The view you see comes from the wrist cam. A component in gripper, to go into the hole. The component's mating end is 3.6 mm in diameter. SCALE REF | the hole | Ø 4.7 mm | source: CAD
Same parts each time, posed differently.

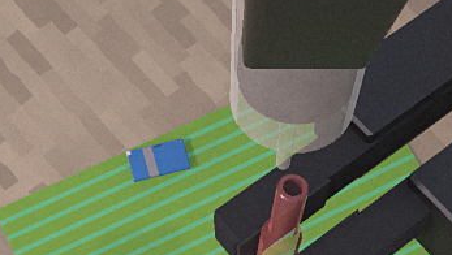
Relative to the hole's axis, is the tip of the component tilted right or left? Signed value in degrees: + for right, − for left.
2
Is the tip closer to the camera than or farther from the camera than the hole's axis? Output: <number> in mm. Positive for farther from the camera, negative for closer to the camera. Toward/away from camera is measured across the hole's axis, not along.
-1
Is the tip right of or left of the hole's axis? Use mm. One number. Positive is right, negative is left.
-3

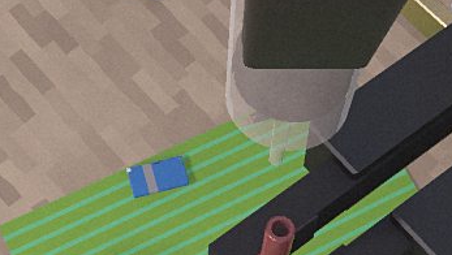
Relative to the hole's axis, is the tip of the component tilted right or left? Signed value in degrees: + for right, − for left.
0
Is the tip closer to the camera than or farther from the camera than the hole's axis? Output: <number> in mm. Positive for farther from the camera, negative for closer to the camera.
3
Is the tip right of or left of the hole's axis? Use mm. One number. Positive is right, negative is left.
-4

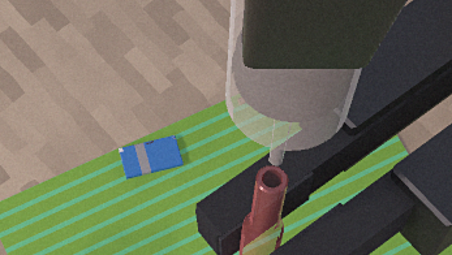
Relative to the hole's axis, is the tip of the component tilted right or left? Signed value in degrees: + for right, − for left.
0
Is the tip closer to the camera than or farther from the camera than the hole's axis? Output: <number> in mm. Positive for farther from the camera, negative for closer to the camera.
0
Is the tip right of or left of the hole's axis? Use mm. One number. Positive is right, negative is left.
0

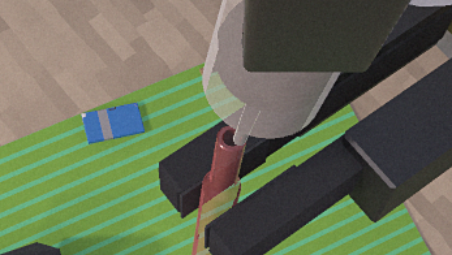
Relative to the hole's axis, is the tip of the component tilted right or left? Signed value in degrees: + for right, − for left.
-5
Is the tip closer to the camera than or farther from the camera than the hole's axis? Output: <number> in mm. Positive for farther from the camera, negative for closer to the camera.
-9
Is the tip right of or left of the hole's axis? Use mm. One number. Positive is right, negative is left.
2

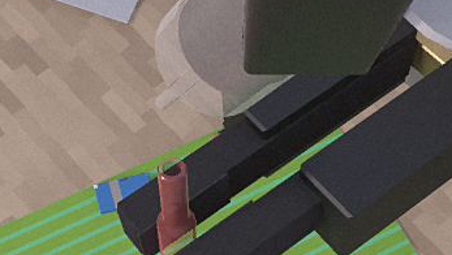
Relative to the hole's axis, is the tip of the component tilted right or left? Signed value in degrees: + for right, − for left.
-26
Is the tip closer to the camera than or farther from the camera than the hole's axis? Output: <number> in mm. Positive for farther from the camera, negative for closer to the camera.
0
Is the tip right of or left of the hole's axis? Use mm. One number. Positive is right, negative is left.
-1

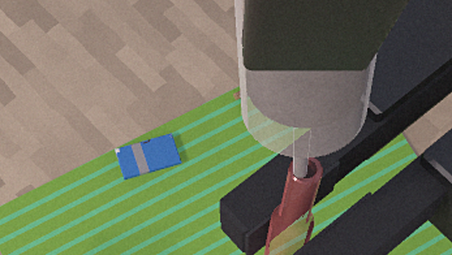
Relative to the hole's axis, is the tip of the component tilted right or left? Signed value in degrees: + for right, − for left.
6
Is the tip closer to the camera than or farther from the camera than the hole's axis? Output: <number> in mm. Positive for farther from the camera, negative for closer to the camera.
-2
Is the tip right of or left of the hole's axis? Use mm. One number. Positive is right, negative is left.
-1

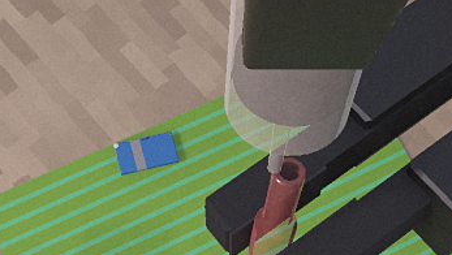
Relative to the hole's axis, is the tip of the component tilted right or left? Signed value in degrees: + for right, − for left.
1
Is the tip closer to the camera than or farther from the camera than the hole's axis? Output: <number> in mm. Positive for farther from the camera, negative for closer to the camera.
-1
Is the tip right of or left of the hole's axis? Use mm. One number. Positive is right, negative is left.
-3
